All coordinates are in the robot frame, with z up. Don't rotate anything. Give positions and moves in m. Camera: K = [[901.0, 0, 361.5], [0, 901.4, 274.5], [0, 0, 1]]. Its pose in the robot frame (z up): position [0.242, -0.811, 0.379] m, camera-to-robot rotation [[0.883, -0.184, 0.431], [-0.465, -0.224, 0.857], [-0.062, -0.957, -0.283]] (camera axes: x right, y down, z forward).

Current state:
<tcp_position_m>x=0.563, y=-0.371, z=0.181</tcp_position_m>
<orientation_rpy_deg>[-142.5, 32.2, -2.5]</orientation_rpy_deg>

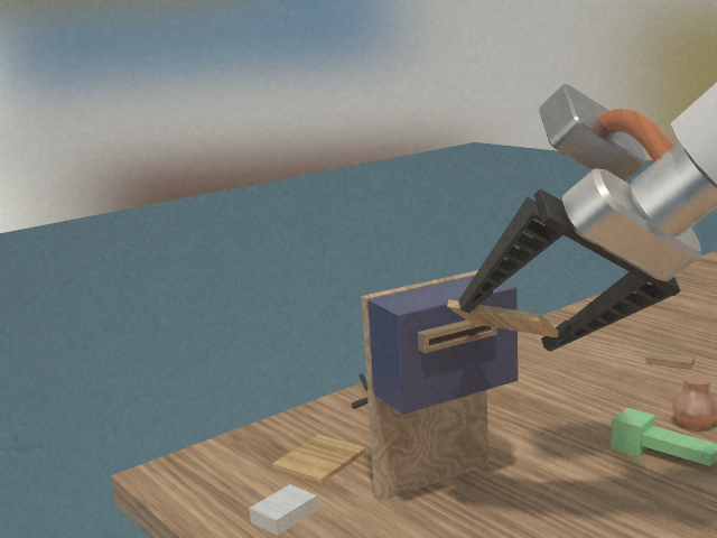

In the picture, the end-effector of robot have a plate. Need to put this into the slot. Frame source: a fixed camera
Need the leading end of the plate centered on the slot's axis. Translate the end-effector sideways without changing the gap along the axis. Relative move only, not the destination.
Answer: x=0.010, y=0.000, z=-0.023
